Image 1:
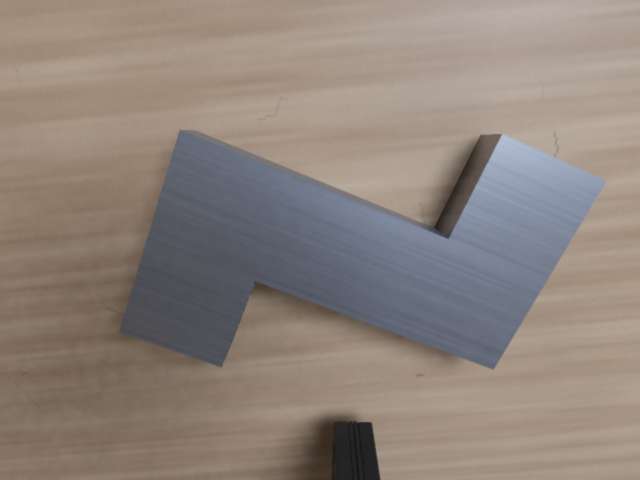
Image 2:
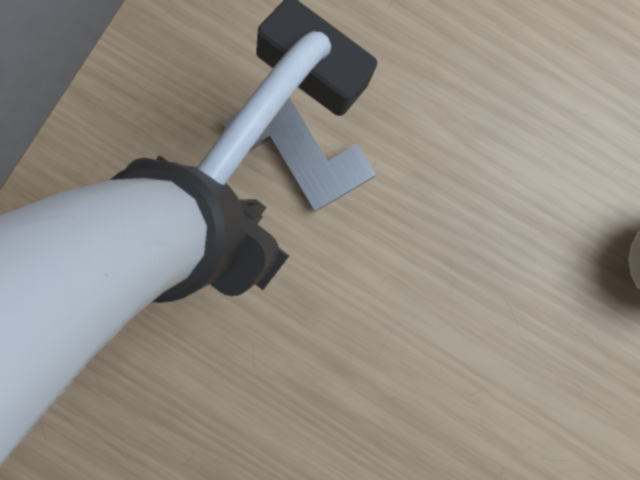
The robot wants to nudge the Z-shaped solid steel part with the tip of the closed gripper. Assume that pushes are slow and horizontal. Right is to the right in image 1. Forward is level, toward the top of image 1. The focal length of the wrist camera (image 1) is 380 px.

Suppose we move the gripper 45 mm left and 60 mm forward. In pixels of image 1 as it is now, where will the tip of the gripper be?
(166, 242)

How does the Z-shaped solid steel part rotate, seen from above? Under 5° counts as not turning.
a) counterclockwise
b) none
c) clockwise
c

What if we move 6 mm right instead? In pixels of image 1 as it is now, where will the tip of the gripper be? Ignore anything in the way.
(374, 449)
